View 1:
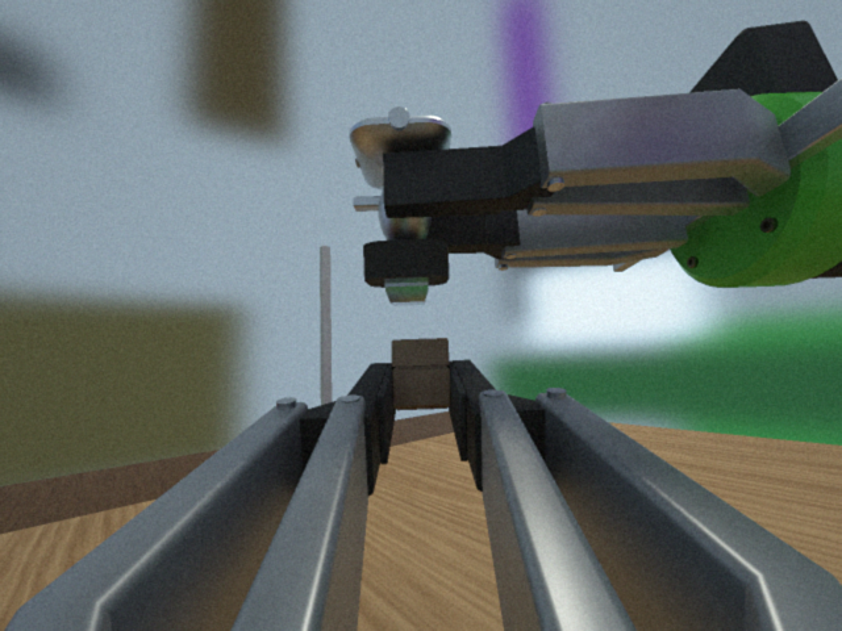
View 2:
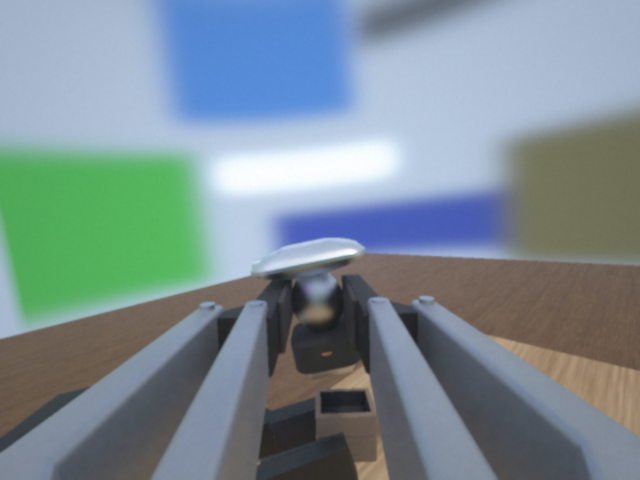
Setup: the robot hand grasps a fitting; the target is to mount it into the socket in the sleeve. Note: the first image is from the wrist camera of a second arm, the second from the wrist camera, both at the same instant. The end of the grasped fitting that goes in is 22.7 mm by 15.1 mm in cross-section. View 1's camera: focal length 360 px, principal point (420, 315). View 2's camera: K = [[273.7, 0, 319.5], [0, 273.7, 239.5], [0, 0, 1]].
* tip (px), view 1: (408, 303)
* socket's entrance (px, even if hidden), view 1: (419, 344)
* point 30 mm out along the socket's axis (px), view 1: (417, 270)
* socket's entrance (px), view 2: (344, 401)
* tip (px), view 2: (331, 368)
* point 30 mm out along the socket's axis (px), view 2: (343, 341)
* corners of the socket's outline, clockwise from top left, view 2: (320, 391), (365, 390), (371, 412), (320, 413)
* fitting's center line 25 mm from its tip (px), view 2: (321, 320)
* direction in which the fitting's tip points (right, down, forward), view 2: [0.20, 0.97, 0.10]
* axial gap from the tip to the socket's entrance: 14.7 mm
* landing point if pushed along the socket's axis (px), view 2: (332, 396)
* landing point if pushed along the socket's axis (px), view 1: (409, 342)
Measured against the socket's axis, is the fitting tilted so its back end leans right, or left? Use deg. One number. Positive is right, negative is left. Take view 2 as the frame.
-10
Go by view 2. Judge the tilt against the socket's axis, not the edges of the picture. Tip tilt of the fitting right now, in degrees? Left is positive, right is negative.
-10°
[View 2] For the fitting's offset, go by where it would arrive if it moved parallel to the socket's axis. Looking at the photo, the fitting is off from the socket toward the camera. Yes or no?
No
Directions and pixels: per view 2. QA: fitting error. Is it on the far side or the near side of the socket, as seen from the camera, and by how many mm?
Far side, 3.4 mm
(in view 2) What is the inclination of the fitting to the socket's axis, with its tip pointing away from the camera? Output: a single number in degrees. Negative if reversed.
1
